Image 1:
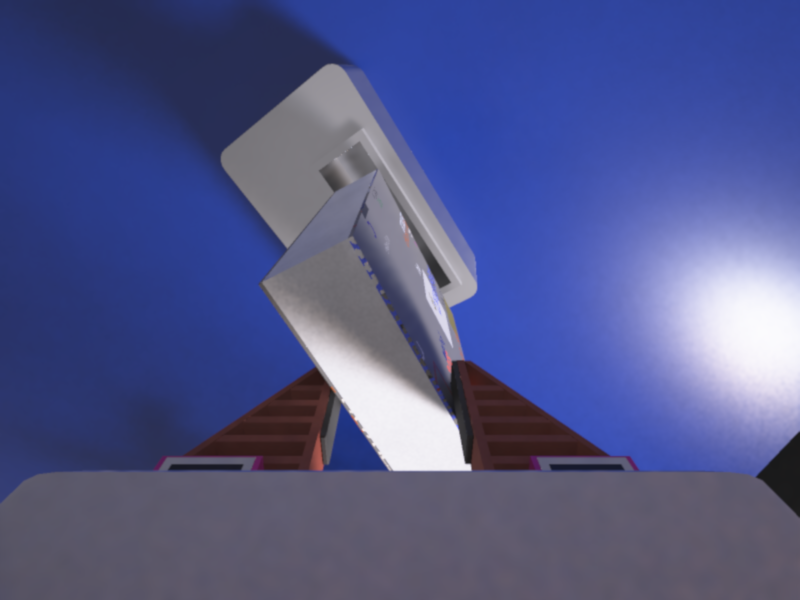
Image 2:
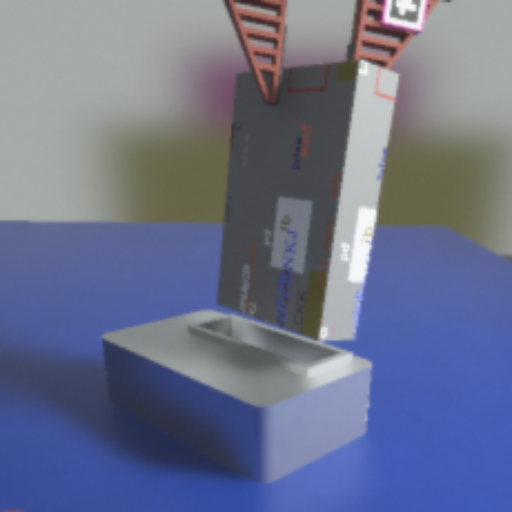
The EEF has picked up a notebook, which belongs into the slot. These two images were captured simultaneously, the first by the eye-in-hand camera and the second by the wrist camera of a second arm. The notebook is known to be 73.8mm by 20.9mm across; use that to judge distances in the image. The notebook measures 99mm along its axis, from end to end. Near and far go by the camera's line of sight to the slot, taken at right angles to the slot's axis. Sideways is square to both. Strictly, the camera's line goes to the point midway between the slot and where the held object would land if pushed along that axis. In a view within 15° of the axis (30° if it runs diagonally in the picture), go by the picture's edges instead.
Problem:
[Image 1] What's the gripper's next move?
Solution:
Tilt the notebook's tail end 5 deg left and 7 deg away from the camera, pivoting on its leading end. Twist it 6 deg counterclockwise, as seen from its tail end. Shift the notebook 8 mm left and 6 mm towards the camera. Then push it straight in.
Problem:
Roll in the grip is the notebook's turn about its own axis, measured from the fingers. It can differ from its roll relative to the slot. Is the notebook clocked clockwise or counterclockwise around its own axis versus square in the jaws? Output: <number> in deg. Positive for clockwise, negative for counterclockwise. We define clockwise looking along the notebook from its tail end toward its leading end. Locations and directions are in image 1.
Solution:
-27
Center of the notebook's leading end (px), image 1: (397, 257)
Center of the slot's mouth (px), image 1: (388, 229)
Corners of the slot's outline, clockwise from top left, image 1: (318, 170), (359, 141), (451, 282), (412, 302)
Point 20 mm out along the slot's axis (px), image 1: (380, 245)
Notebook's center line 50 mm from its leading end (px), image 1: (396, 306)
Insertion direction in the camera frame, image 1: [0.13, -0.48, 0.86]
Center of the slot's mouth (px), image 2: (265, 338)
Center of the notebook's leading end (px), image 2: (280, 320)
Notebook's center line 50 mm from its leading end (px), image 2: (295, 204)
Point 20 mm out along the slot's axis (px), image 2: (265, 296)
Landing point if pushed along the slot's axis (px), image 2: (280, 343)
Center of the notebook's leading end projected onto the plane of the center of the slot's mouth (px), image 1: (400, 248)
